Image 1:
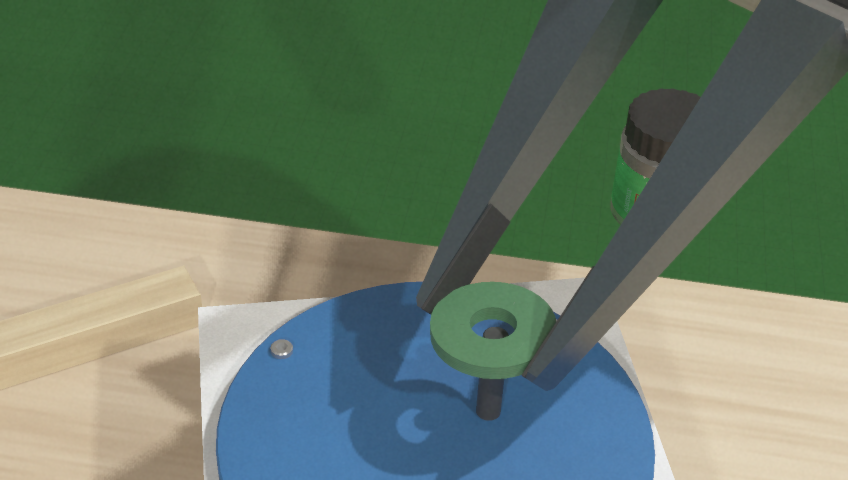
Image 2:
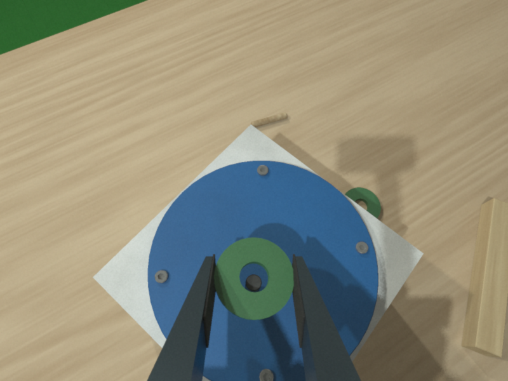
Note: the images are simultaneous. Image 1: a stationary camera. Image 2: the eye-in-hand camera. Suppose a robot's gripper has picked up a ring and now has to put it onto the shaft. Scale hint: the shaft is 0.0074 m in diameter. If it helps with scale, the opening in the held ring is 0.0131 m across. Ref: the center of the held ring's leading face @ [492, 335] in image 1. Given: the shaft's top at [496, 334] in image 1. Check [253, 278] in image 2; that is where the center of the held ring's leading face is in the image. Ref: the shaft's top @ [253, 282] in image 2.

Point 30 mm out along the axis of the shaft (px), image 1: [504, 255]
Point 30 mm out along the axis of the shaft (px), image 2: [256, 270]
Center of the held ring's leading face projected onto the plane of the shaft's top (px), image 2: [253, 278]
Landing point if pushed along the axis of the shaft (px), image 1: [492, 338]
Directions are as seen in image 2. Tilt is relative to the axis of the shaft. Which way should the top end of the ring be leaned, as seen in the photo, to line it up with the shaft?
Left
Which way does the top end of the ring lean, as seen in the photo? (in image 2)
Right
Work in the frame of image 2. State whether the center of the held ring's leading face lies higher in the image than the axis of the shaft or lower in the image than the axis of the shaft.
Higher
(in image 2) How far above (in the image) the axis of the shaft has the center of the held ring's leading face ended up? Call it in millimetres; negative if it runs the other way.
1.6
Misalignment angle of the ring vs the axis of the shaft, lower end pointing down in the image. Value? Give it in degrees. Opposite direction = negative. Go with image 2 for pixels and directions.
-0.2
